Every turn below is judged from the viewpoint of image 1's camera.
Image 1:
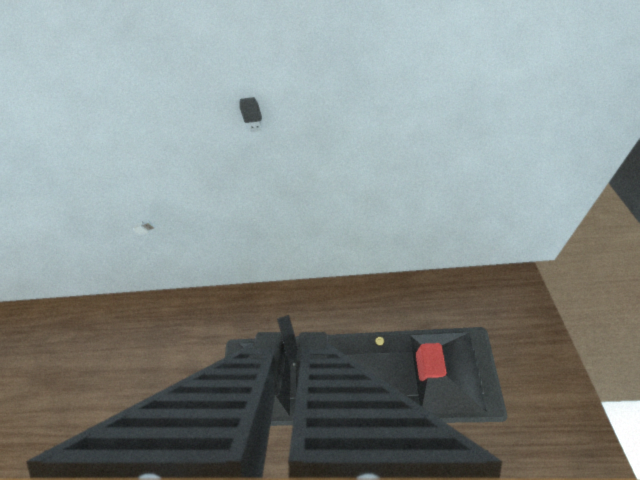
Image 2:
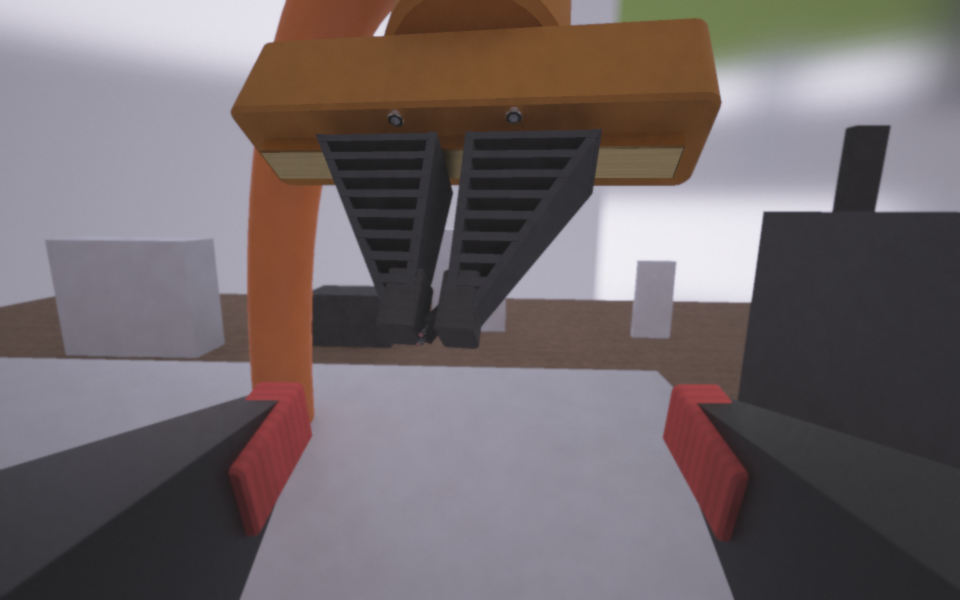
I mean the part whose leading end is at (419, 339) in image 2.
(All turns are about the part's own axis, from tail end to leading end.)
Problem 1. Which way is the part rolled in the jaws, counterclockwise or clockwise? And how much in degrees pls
Counterclockwise, 18°
